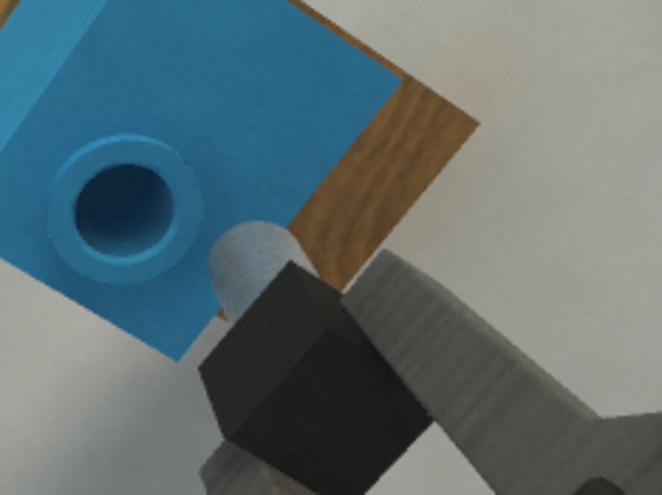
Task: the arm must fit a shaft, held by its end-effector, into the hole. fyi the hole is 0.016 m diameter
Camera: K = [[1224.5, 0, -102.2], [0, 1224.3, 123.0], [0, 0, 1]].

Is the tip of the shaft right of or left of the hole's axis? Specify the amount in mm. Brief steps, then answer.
Leading end at [254, 263], hole at [125, 213]
Gap along the axis ≈ 8.2 mm
Pushed straight in, it lands at [238, 241]
Its miss has a component of 115.5 px right
Scale that way ≈ 6.24 px/mm
Offset = 115.5 / 6.24 = 18.5 mm
Final answer: Right, 18.5 mm
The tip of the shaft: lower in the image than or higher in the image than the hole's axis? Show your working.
Leading end at [254, 263], hole at [125, 213]
Gap along the axis ≈ 8.2 mm
Pushed straight in, it lands at [238, 241]
Its miss has a component of 30.0 px down in the image
Scale that way ≈ 5.81 px/mm
Offset = 30.0 / 5.81 = 5.2 mm
Final answer: Lower
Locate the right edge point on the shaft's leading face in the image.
[301, 264]
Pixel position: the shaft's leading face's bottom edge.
[250, 305]
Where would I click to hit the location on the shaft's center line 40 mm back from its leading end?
[331, 408]
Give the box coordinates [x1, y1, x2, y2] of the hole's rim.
[75, 166, 175, 259]
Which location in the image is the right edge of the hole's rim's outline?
[175, 212]
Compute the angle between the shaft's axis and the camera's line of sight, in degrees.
29°
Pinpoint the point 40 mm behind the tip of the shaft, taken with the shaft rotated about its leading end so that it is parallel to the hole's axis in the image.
[356, 403]
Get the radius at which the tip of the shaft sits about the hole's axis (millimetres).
19.2 mm
